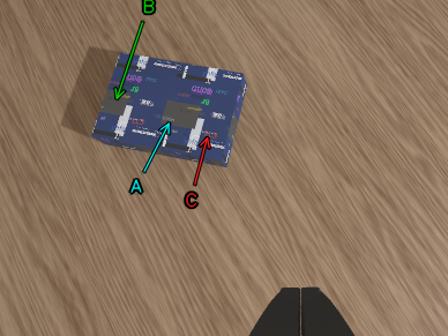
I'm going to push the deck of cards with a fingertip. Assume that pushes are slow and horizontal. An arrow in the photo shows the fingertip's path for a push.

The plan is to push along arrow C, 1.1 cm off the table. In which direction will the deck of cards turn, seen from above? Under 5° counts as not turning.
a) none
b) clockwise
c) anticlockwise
c
